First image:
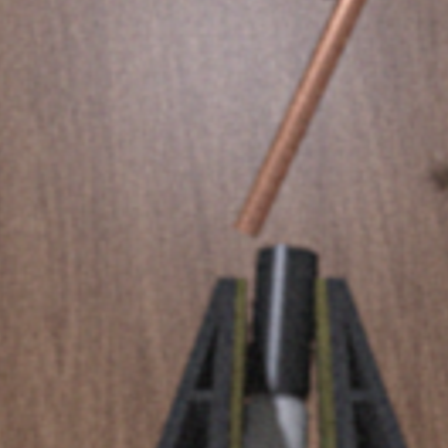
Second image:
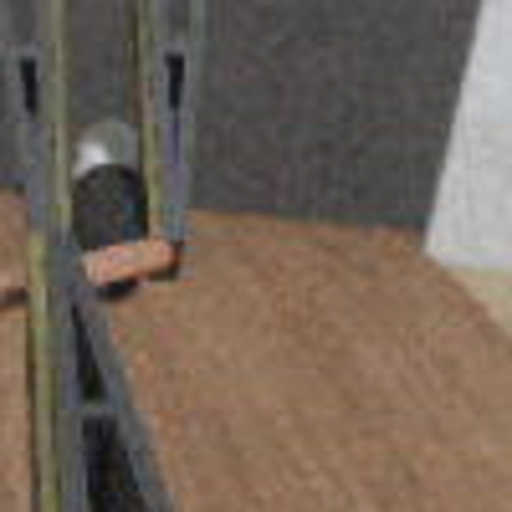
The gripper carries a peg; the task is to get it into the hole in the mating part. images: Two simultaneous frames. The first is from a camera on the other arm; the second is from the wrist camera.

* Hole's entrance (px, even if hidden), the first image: (287, 254)
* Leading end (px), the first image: (245, 232)
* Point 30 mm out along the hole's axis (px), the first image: (300, 81)
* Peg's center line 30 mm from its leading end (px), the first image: (327, 52)
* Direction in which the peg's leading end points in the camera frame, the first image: [-0.42, 0.91, 0.08]
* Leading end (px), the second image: (155, 251)
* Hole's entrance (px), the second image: (103, 271)
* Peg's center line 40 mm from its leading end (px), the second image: (21, 288)
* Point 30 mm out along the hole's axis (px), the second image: (97, 400)
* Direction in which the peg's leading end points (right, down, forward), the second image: [0.47, -0.07, 0.88]
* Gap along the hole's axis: 1.9 mm
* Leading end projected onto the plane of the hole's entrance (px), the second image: (155, 244)
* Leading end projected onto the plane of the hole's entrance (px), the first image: (244, 244)
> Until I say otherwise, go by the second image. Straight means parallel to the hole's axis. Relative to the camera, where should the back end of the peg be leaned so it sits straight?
Away from the camera
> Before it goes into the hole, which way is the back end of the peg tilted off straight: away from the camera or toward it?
The back end is tilted 22.1° toward the camera.
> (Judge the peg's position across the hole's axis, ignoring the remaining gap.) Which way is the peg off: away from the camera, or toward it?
toward
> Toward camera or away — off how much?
4.2 mm toward the camera.
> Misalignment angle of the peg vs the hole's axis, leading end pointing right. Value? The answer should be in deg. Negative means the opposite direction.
21.5
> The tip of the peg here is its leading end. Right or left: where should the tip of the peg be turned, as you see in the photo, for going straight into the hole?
left
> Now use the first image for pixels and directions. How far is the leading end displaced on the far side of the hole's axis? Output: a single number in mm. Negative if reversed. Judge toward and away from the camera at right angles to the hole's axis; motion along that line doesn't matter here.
-3.8
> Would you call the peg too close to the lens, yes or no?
Yes
